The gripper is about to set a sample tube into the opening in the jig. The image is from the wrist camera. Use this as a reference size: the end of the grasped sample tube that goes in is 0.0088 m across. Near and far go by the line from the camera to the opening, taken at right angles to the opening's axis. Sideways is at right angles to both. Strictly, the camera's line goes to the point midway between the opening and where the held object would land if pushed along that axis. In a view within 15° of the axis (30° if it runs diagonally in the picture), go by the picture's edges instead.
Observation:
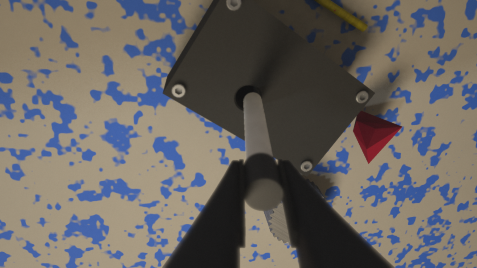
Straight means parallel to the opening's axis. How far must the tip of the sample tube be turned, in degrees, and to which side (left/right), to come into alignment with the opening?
8 degrees, left
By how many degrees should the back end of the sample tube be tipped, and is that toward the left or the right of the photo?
8°, toward the right.
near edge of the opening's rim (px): [242, 87]
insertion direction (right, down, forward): [-0.14, -0.39, 0.91]
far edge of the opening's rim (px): [253, 108]
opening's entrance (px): [248, 98]
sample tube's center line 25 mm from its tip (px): [254, 120]
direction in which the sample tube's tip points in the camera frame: [0.00, -0.43, 0.90]
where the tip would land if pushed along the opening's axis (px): [251, 98]
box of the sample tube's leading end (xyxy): [244, 92, 260, 108]
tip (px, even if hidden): [252, 100]
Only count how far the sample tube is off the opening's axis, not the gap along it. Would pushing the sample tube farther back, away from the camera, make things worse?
Yes
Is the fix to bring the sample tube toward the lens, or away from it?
Toward the lens, 1.3 mm.
